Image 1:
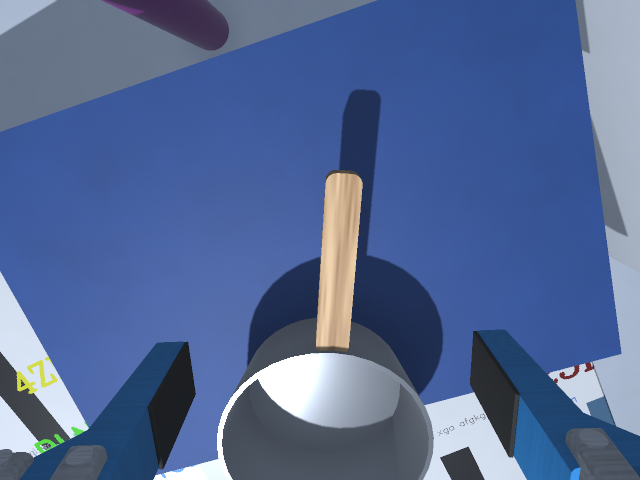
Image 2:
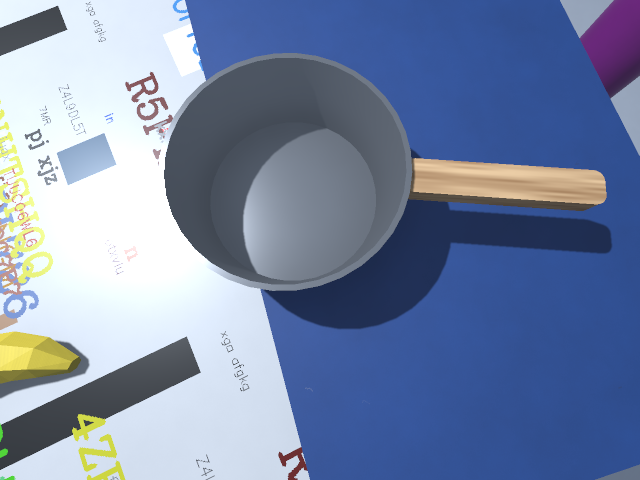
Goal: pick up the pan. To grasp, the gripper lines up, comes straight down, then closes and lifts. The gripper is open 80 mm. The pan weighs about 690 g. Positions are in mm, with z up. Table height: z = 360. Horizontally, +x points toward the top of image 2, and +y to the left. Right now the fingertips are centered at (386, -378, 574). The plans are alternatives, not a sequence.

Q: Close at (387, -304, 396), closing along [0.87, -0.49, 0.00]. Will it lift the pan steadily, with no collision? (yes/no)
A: no

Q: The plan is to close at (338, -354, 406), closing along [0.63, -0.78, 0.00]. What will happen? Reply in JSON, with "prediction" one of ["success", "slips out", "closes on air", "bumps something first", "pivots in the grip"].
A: {"prediction": "bumps something first"}

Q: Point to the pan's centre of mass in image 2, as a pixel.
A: (299, 188)

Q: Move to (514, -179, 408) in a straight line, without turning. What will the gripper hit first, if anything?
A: The pan
